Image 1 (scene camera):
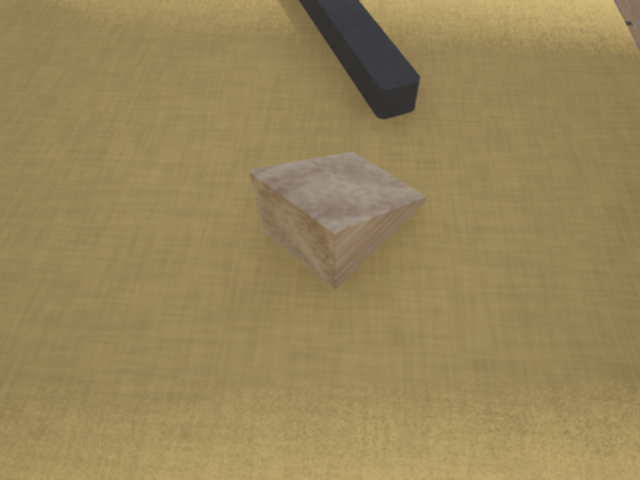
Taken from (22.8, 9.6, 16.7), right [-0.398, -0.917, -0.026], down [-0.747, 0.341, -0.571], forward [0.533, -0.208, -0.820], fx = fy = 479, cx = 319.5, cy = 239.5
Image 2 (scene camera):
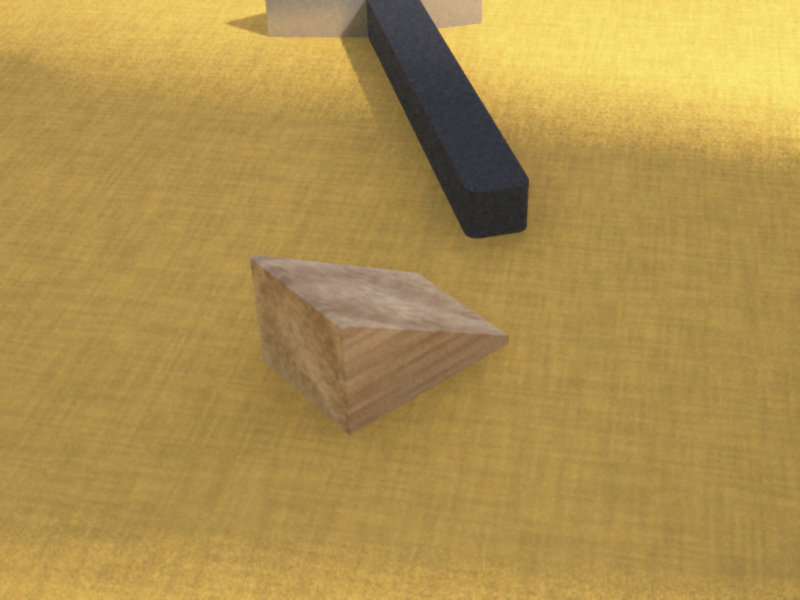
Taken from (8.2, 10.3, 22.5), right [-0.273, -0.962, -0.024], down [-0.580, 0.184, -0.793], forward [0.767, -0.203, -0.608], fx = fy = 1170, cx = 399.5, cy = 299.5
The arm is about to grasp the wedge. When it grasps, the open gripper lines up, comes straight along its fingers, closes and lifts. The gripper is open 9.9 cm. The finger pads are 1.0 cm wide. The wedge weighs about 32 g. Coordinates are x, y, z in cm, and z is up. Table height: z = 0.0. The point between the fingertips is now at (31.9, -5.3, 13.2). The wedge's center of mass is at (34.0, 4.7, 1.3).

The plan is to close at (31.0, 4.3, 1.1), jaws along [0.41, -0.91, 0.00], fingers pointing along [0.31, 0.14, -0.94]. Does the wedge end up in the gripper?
No.
